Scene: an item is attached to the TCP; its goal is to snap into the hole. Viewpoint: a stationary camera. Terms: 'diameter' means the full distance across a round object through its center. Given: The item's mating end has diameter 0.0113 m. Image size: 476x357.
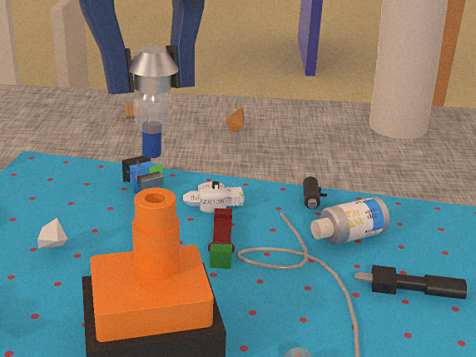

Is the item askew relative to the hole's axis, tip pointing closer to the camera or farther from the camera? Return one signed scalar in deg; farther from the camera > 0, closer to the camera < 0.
-0.2
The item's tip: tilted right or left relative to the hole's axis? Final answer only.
left
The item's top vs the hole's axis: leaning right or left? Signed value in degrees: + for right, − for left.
1.9
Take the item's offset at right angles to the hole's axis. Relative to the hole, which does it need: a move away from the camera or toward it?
toward
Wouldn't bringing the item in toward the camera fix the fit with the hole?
Yes
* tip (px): [151, 154]
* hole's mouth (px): [155, 197]
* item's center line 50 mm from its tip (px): [152, 73]
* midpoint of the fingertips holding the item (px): [152, 89]
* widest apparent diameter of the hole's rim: 20 px
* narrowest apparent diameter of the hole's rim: 10 px
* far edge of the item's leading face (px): [151, 150]
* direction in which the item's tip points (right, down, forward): [-0.09, 0.88, 0.47]
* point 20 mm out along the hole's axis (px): [154, 167]
